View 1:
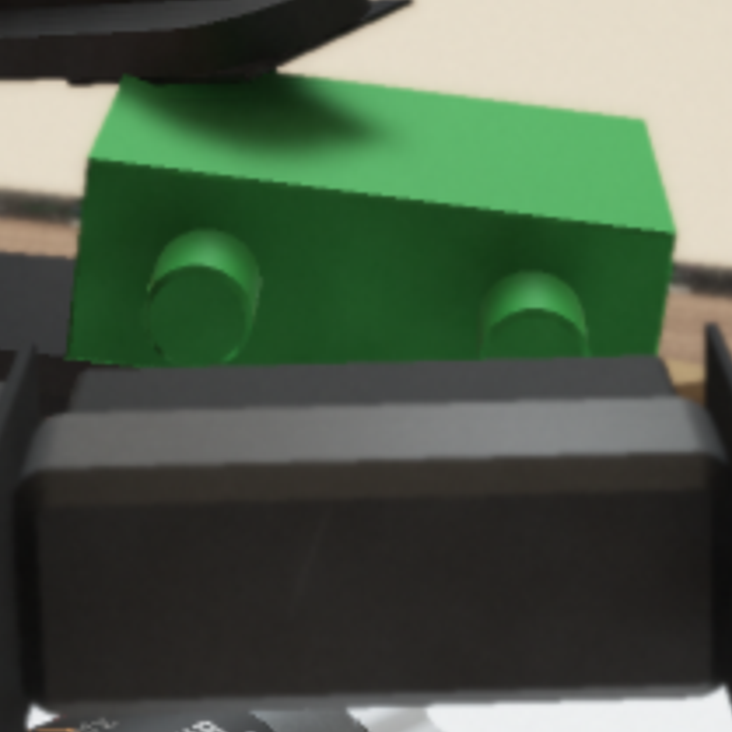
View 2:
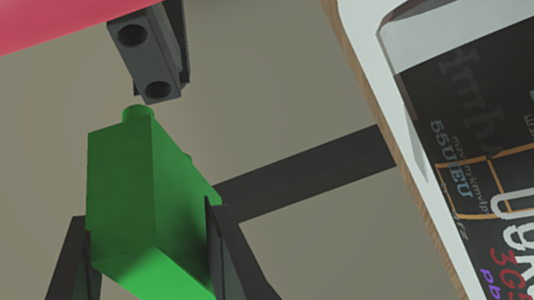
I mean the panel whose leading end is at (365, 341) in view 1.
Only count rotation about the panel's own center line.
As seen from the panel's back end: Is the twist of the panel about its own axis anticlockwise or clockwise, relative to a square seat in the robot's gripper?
anticlockwise
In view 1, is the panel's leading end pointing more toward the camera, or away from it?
toward
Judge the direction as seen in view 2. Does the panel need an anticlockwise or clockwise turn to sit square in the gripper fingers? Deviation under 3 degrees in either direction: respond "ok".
clockwise
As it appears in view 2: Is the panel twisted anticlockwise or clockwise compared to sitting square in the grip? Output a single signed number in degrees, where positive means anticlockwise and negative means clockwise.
24
